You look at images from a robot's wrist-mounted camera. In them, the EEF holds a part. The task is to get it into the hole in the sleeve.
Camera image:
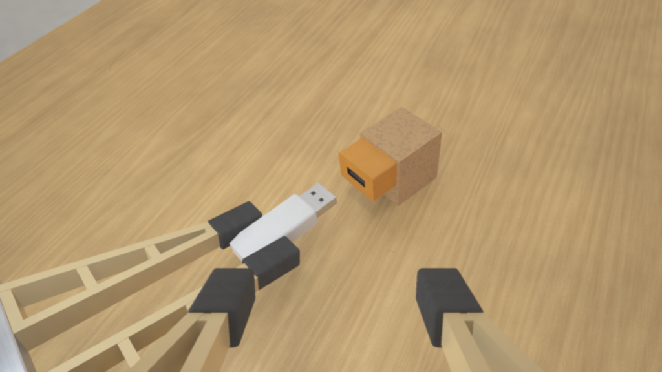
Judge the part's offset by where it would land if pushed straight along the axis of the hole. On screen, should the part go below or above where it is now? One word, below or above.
below
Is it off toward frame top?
Yes
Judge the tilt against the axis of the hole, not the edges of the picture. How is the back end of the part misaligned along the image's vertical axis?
Tilted down
